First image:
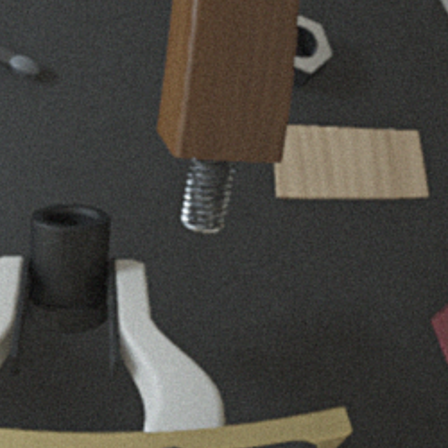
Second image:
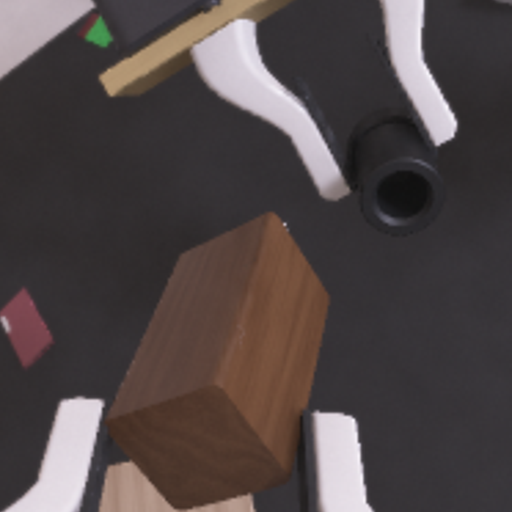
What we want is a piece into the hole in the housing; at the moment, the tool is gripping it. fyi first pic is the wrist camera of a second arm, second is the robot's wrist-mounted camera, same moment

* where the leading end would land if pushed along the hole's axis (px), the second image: [267, 233]
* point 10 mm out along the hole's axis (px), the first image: [72, 174]
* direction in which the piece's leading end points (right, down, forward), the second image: [0.28, -0.32, 0.90]
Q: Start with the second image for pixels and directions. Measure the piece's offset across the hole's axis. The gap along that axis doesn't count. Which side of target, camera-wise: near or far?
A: Far.
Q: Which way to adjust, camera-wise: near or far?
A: Near.
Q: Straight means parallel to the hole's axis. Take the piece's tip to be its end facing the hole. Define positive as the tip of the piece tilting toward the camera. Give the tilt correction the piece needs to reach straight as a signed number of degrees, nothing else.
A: 3
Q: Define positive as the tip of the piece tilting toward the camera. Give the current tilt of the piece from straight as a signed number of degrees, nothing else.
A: -3
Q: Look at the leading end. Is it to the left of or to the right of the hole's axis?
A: left
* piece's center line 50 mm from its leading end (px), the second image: [221, 379]
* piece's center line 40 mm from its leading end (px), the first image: [228, 43]
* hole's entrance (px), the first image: [70, 215]
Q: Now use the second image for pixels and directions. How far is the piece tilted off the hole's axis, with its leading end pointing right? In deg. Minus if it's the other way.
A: +5
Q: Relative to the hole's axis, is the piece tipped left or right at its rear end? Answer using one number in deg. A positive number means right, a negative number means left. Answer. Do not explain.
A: -5
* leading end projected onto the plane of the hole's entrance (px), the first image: [202, 226]
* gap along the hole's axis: 0.6 mm
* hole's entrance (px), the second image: [402, 198]
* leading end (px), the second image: [267, 235]
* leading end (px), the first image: [202, 224]
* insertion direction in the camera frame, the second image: [0.18, -0.36, 0.91]
